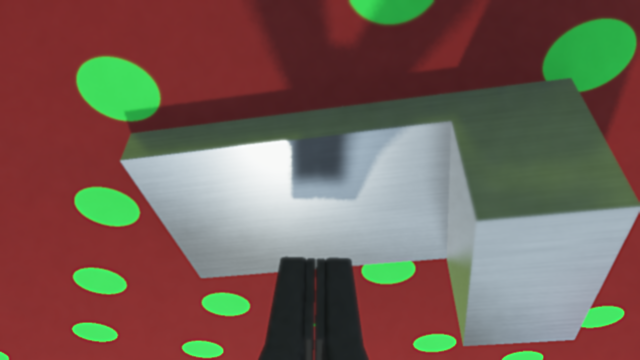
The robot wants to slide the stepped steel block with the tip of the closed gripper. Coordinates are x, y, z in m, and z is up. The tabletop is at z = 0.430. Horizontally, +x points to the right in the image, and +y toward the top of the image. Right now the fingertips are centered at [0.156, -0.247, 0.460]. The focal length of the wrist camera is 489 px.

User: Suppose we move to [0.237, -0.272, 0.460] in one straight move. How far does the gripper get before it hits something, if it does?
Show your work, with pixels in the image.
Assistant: Path of the gripper's tip: [315, 276] to [589, 323]
Height above the table: 0.030 m to 0.030 m
After 0.030 m, a finger hits the stepped steel block at [467, 311].
Answer: About 0.030 m

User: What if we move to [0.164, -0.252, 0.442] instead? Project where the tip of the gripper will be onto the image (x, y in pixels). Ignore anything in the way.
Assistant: [342, 231]

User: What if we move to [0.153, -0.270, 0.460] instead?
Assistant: [305, 316]
